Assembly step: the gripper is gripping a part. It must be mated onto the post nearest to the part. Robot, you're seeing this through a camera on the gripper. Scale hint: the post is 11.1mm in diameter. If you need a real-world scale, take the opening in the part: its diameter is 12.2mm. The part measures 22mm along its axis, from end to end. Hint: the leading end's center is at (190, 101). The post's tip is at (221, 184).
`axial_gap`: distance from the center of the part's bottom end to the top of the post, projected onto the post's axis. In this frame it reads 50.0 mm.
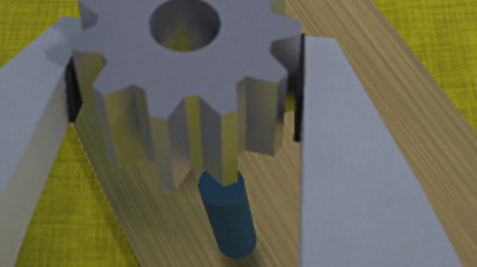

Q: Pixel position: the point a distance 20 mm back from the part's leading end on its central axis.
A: (185, 33)

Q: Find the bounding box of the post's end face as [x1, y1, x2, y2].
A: [198, 164, 244, 205]

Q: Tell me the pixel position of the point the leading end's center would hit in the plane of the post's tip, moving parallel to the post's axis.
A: (219, 203)

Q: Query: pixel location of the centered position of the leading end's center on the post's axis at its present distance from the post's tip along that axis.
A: (193, 78)

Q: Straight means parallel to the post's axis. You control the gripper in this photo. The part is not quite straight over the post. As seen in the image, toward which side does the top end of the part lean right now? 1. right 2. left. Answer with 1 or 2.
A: 1

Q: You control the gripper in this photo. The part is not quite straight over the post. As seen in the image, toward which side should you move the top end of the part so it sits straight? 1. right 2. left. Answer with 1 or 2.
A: 2

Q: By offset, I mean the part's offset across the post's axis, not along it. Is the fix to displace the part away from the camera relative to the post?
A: Yes

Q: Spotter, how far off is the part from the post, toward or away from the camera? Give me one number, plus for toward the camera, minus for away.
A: +4.6 mm

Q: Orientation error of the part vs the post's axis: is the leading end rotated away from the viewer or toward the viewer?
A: toward
